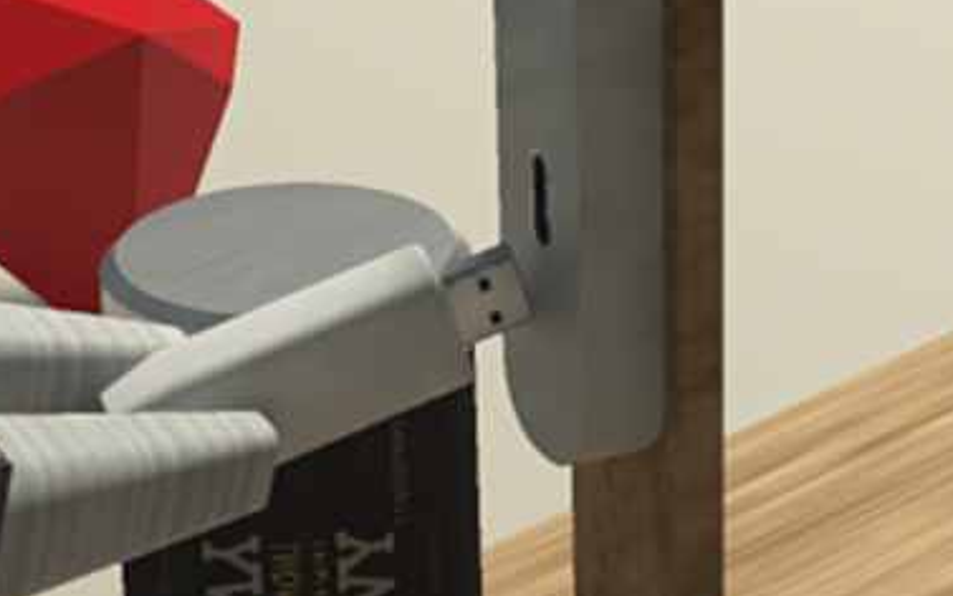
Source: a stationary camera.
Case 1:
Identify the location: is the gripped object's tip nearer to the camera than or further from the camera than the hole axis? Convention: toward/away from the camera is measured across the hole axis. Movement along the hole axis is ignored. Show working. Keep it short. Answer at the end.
Tip at (520, 280), hole at (540, 200)
Gap along the axis ≈ 1.4 mm
Pushed straight in, it lands at (534, 277)
Its miss has a component of 21.9 px further from the camera
Scale that way ≈ 4.53 px/mm
Offset = 21.9 / 4.53 = 4.8 mm
Answer: Further

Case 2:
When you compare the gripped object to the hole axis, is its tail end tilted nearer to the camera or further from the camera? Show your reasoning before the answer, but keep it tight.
If it were straight, the gripped object would be seen about 67° from end-on
It's seen about 84° from end-on
Its tail end leans 84 - 67 = 17° further from the camera, so its tip points nearer to the camera
Answer: Further

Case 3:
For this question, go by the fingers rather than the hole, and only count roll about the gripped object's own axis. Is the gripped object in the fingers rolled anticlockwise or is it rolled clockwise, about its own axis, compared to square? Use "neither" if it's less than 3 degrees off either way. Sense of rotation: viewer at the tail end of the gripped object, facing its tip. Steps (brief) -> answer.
Across its tip, its midline runs from (507, 243) to (533, 316)
Square in the fingers, that would run from (509, 245) to (531, 313)
So it's rolled about 6° anticlockwise
Answer: Anticlockwise

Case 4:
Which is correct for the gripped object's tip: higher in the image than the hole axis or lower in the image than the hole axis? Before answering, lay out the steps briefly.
Tip at (520, 280), hole at (540, 200)
Gap along the axis ≈ 1.4 mm
Pushed straight in, it lands at (534, 277)
Its miss has a component of 73.6 px toward the bottom of the picture
Scale that way ≈ 11.36 px/mm
Offset = 73.6 / 11.36 = 6.5 mm
Answer: Lower

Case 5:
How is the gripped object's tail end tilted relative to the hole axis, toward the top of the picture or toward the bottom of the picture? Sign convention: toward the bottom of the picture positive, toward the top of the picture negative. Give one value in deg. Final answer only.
11

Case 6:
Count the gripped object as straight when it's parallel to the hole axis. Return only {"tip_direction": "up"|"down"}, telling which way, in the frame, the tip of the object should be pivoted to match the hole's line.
{"tip_direction": "down"}

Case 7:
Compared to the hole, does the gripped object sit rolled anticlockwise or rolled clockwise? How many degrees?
Clockwise, 5 degrees

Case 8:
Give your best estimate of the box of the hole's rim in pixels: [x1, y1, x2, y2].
[532, 153, 548, 247]

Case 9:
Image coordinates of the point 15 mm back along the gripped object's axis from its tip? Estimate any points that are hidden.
(364, 345)

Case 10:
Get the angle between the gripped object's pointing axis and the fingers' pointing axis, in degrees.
33 degrees

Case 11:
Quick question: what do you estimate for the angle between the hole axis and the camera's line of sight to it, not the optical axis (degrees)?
66 degrees

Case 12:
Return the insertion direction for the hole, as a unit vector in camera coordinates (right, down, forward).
[0.90, -0.20, 0.39]
